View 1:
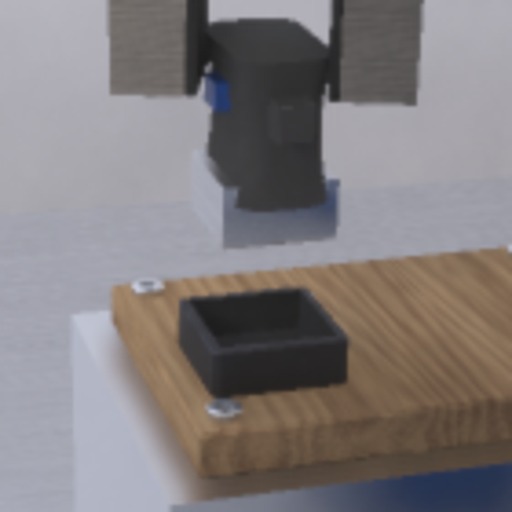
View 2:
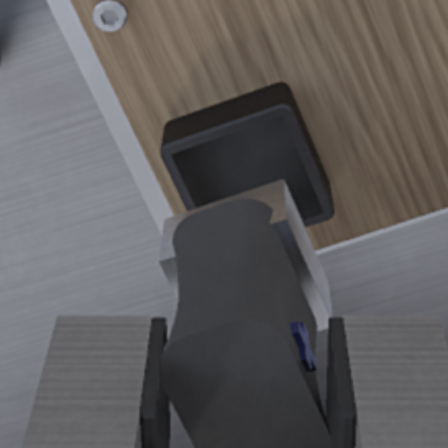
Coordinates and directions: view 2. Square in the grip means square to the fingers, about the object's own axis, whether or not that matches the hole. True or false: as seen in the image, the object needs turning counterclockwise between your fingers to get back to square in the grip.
False

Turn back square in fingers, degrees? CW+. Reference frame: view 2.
+21°

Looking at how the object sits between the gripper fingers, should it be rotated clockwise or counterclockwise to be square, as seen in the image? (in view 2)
Clockwise
